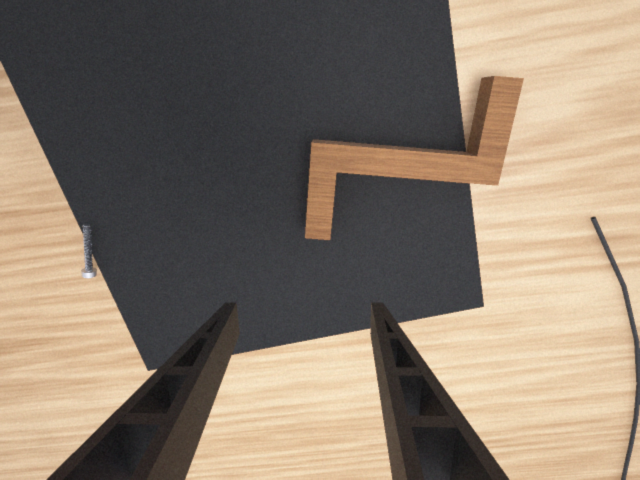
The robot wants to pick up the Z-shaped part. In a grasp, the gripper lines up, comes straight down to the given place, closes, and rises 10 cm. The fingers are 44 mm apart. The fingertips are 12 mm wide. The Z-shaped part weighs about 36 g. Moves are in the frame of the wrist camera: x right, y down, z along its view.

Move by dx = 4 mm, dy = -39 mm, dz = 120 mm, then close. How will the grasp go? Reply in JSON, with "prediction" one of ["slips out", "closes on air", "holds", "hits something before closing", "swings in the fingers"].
{"prediction": "holds"}

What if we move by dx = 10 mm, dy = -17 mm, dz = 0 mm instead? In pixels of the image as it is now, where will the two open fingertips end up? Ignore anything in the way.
[268, 268] and [401, 267]

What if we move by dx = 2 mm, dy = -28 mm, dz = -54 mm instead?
[186, 227] and [417, 225]

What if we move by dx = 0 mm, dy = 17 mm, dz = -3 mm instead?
[236, 372] and [371, 373]

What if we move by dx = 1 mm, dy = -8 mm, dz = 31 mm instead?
[256, 282] and [363, 282]

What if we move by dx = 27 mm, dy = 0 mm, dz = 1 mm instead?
[317, 317] and [449, 317]

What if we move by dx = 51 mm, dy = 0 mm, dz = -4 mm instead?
[393, 320] and [532, 321]

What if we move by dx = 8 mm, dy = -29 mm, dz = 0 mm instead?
[262, 232] and [395, 231]
